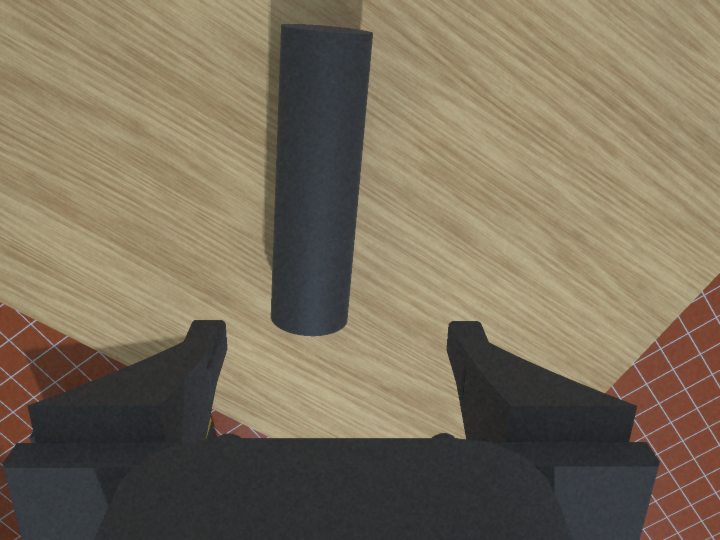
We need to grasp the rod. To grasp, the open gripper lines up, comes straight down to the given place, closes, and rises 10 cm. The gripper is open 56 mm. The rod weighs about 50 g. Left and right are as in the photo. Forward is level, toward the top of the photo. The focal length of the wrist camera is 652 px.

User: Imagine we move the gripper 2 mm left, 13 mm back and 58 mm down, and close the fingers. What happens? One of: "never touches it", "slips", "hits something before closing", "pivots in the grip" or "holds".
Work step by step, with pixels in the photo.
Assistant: Open fingertips: (250, 284) and (412, 285)
Their height above the table: 15 mm
Way in: clear.
The fingers overlap it by 12 mm from their tips.
Width at the pads: 26 mm
Once gripped, the pads press on it about 10° from head-on.
Weight: about 50 g
Center of mass: (317, 185), 35 mm horizontally from the middle of where it's gripped
The pads can hold that.
Answer: holds

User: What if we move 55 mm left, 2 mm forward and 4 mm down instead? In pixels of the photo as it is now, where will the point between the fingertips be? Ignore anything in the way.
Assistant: (121, 325)

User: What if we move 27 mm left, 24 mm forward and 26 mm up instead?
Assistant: (201, 297)

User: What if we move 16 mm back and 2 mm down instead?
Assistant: (337, 385)

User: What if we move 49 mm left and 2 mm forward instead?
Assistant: (143, 332)
